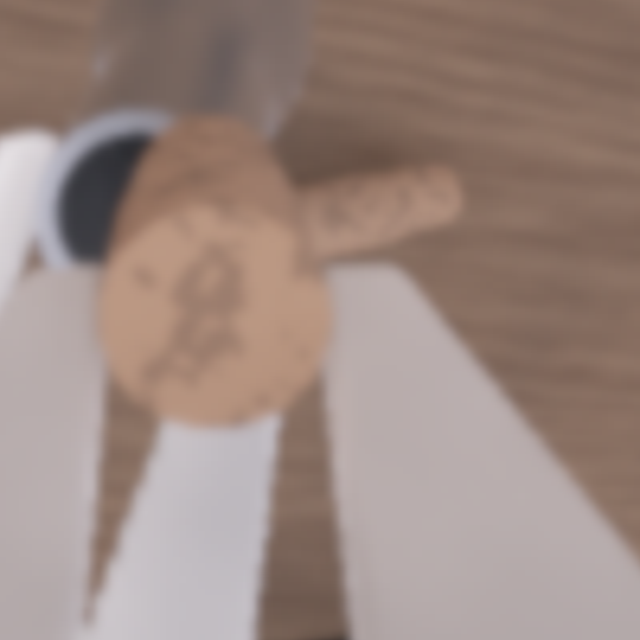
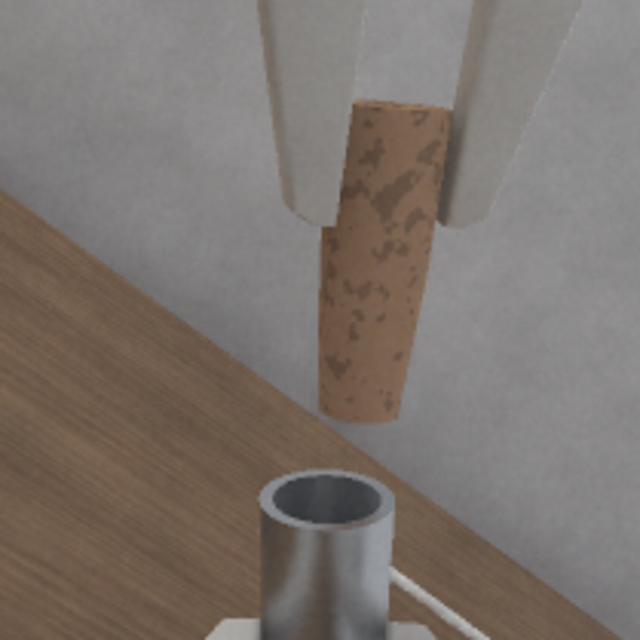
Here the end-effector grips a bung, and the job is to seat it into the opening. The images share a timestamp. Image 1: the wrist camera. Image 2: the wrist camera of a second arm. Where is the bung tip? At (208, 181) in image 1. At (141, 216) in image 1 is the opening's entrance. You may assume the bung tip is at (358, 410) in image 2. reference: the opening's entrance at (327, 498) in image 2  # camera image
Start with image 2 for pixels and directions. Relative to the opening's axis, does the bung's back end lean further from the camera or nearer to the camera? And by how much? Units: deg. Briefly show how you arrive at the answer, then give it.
Tip at (358, 410)
30 mm back along its center line: (383, 175)
If it were straight, that would be at (368, 176)
The difference has a component of 3.0 px further from the camera
At about 1.55 px/mm, that's 3.0 / 1.55 = 1.9 mm
Its back end leans asin(1.9 / 30) = 4° that way, so its tip points nearer to the camera
Answer: Further, 4 deg
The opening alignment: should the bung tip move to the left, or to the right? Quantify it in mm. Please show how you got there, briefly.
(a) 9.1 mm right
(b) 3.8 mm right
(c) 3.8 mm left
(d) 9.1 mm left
Tip at (358, 410), opening at (327, 498)
Gap along the axis ≈ 9.5 mm
Pushed straight in, it lands at (355, 474)
Its miss has a component of 27.8 px to the right
Scale that way ≈ 7.26 px/mm
Offset = 27.8 / 7.26 = 3.8 mm
Answer: c
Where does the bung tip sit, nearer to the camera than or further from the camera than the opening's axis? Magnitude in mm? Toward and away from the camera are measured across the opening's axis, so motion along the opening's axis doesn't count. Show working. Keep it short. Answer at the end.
Image 2: tip at (358, 410), opening at (327, 498)
Image 1: tip at (208, 181), opening at (141, 216)
Let g be the gap along the axis, d the offset away from image 2's camera, and s the offset to the right in image 2
s ≈ 3.8 mm
In image 2 it looks 12.0 mm out along the axis: 0.9 g + 0.44 d - 0.01 s = 12.0
In image 1 it looks -4.4 mm out along the axis: 0.3 g - 0.95 d + 0.03 s = -4.4
Solving: g = 9.6 mm, d = 7.8 mm
Answer: Further, 7.8 mm
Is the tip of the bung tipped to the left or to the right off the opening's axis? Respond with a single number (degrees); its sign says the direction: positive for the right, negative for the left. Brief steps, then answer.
Tip at (358, 410)
30 mm back along its center line: (383, 175)
If it were straight, that would be at (368, 176)
The difference has a component of 15.5 px to the right
At about 8.23 px/mm, that's 15.5 / 8.23 = 1.9 mm
Its back end leans asin(1.9 / 30) = 4° that way, so its tip points to the left
Answer: -4
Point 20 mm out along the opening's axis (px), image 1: (115, 290)
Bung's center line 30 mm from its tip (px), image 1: (213, 285)
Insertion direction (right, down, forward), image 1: [0.07, -0.30, 0.95]
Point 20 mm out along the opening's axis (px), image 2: (330, 354)
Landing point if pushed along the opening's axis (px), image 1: (216, 150)
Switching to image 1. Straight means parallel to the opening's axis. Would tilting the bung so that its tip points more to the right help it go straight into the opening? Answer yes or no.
yes
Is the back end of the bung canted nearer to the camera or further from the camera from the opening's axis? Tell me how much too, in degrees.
Nearer, 3 deg
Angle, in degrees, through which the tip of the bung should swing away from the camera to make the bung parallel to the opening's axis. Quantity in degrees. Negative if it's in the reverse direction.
-3
